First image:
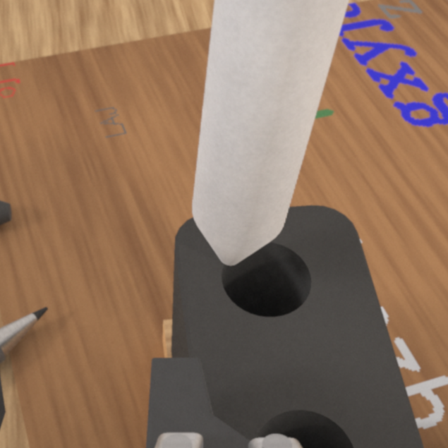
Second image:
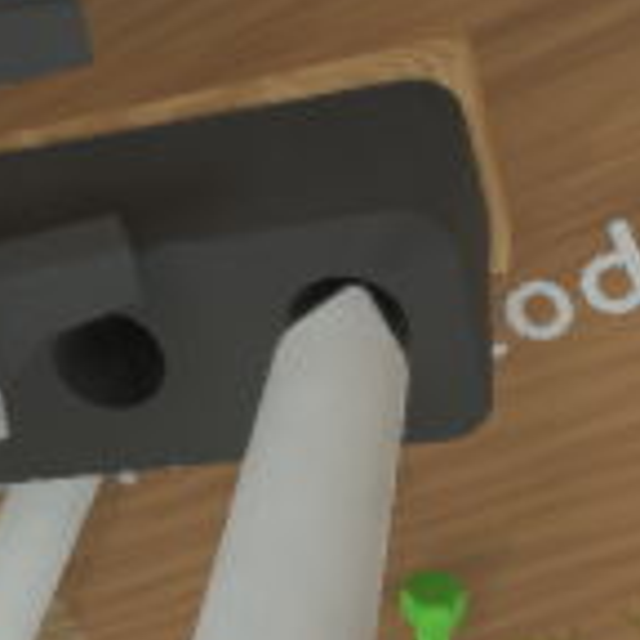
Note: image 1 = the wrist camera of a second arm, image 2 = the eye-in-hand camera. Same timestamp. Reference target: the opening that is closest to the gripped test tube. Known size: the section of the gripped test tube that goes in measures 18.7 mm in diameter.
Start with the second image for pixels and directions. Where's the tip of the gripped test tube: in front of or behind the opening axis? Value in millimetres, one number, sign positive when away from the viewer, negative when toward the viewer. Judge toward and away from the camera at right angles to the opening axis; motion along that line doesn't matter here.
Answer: -8.7

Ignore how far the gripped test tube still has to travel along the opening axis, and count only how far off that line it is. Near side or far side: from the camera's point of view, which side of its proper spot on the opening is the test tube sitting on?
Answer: Near side

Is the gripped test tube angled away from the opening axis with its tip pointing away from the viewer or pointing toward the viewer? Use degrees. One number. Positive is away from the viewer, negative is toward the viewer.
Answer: -2

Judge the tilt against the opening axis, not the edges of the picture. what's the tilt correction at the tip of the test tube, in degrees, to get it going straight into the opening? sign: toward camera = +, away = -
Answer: -2°

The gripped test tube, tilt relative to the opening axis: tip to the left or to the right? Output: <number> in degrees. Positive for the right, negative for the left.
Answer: 1

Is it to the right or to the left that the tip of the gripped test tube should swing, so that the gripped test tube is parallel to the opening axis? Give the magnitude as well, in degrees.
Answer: 1° left
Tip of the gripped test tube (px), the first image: (229, 256)
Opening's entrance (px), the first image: (266, 278)
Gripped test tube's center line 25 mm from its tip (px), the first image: (244, 184)
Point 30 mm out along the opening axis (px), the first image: (285, 190)
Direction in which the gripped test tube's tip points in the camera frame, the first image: [-0.06, 0.55, 0.83]
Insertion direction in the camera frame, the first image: [-0.03, 0.57, 0.82]
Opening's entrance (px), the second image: (346, 330)
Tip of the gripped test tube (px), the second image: (355, 299)
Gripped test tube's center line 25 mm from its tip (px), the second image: (332, 408)
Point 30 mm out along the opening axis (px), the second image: (324, 458)
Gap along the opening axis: 4.2 mm
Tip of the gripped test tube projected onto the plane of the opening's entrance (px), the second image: (358, 284)
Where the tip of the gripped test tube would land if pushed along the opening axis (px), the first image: (228, 267)

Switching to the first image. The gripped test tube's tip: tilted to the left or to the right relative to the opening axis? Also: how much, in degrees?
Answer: 2° left
